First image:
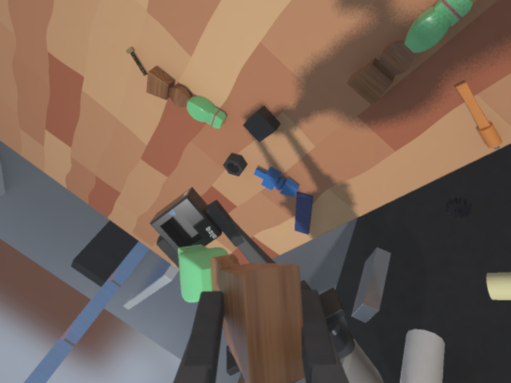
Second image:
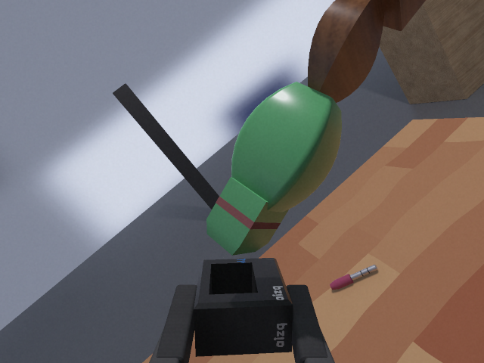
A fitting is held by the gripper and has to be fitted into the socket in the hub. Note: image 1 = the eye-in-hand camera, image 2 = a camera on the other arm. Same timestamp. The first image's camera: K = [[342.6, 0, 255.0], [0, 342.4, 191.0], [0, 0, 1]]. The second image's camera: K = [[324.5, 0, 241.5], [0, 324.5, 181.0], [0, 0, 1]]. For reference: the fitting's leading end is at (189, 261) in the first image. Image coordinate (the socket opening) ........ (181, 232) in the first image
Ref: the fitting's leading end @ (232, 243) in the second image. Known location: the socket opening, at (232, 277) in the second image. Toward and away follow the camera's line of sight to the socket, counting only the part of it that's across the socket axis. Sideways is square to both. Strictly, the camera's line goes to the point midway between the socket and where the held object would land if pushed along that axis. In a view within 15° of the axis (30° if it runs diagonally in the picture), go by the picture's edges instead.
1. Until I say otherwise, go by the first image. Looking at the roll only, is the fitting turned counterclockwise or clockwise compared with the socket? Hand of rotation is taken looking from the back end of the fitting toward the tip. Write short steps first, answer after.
Across its tip, its midline runs from (188, 248) to (190, 274)
Matched to the socket, that would run from (180, 252) to (197, 270)
So it's rolled about 37° clockwise
=> clockwise

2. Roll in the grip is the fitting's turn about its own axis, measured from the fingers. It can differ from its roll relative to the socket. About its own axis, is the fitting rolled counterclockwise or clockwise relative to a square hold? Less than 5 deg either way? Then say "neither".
neither

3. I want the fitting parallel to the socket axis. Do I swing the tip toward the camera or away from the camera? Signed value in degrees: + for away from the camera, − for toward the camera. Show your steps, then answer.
Tip at (189, 261)
50 mm back along its center line: (219, 284)
If it were straight, that would be at (165, 329)
The difference has a component of 48.6 px toward the camera
At about 2.23 px/mm, that's 48.6 / 2.23 = 21.8 mm
Its back end leans asin(21.8 / 50) = 26° that way, so its tip points away from the camera
=> -26

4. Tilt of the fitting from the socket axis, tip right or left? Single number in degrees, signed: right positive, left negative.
-15

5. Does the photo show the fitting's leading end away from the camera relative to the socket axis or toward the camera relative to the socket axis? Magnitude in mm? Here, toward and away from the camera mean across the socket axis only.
away, 5.9 mm

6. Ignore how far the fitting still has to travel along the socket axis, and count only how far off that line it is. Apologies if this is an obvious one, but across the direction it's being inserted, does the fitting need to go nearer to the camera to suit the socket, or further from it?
nearer
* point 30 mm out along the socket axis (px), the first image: (168, 259)
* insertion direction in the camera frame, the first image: [-0.01, -0.32, 0.95]
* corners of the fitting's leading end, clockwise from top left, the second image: (207, 234), (232, 233), (255, 251), (232, 255)
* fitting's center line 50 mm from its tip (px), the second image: (329, 79)
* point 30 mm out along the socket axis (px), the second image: (231, 185)
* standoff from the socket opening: 16.1 mm
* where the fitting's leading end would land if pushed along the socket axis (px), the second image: (232, 296)
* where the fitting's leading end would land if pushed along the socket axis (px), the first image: (194, 247)

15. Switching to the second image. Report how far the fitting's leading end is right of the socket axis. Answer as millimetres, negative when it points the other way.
0.1
